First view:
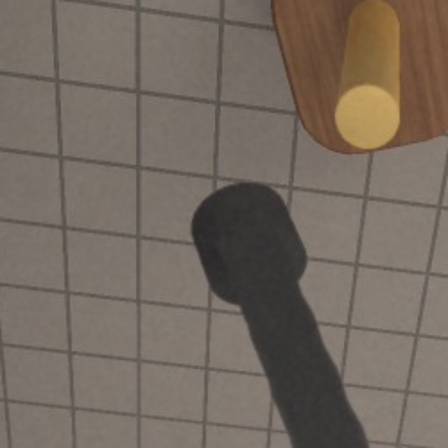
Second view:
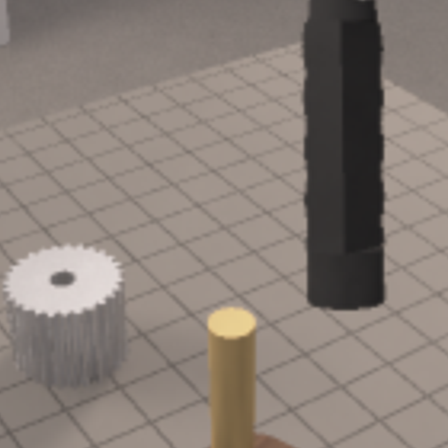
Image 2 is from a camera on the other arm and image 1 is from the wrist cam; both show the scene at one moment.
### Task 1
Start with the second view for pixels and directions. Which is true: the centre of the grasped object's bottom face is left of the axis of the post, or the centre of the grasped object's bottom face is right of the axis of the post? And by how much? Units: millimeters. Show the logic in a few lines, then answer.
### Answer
Leading end at (346, 303), post at (231, 322)
Gap along the axis ≈ 7.4 mm
Pushed straight on, it lands at (344, 340)
Its miss has a component of 113.2 px right
Scale that way ≈ 6.25 px/mm
Offset = 113.2 / 6.25 = 18.1 mm
So: 18.1 mm right

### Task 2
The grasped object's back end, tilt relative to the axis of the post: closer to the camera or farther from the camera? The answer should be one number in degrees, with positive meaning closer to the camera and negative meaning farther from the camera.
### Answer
-26

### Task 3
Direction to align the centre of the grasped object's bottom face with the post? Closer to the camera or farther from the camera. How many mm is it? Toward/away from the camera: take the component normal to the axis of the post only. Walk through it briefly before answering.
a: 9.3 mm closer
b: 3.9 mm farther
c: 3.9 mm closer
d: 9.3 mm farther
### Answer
The second view: leading end at (346, 303), post at (231, 322)
The first view: leading end at (239, 221), post at (367, 117)
Let g be the gap along the axis, d the offset away from the second view's camera, and s the offset to the right in the second view
s ≈ 18.1 mm
In the second view it looks 2.7 mm out along the axis: 0.79 g + 0.62 d - 0.04 s = 2.7
In the first view it looks -14.6 mm across the axis (right is positive): 0.77 d - 0.64 s = -14.6
Solving: g = 7.4 mm, d = -3.9 mm
So: b

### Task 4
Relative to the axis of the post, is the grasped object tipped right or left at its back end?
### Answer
left
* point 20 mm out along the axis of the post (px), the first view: (363, 180)
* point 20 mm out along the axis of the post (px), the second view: (229, 218)
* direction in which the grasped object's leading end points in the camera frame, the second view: [0.02, 0.99, 0.12]
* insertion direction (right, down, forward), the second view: [0.00, 0.84, 0.55]
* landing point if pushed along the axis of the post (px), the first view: (246, 196)

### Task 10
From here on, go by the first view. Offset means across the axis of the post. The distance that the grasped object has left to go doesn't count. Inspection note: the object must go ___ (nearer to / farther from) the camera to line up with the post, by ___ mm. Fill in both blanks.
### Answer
Nearer to, 13.5 mm

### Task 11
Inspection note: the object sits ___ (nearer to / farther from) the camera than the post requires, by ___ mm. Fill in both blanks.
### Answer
Farther from, 13.5 mm

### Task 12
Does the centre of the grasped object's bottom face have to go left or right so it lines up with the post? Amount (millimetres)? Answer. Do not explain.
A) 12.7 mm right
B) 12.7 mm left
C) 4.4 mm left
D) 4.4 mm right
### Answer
A

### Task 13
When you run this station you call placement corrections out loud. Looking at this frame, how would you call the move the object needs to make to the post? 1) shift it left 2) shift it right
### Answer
2
